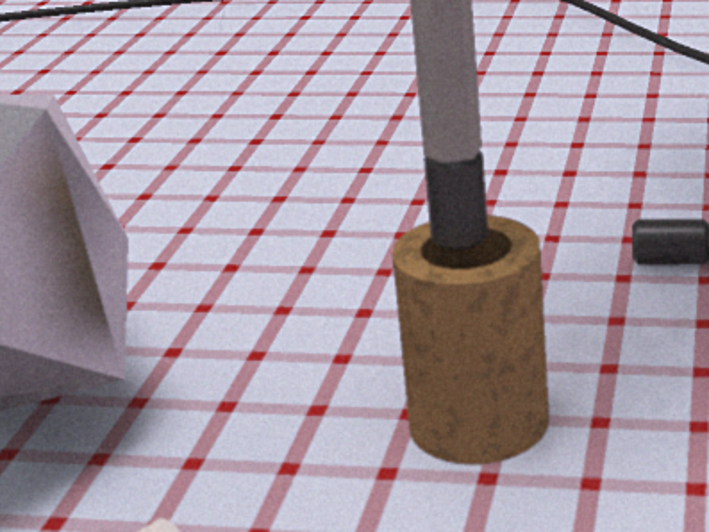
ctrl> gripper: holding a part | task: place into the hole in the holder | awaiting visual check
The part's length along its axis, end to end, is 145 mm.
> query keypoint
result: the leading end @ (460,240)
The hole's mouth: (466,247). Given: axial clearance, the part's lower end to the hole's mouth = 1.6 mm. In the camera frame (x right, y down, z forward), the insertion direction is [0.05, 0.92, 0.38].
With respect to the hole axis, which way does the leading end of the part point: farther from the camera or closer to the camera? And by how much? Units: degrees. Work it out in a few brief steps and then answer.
If it were straight, the part would be seen about 63° from end-on
It's seen about 63° from end-on
Its top leans 63 - 63 = 0°
Answer: 0°
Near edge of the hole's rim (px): (467,269)
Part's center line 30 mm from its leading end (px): (445,49)
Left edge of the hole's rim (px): (420,251)
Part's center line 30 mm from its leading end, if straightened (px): (445,50)
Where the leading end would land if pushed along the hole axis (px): (460,249)
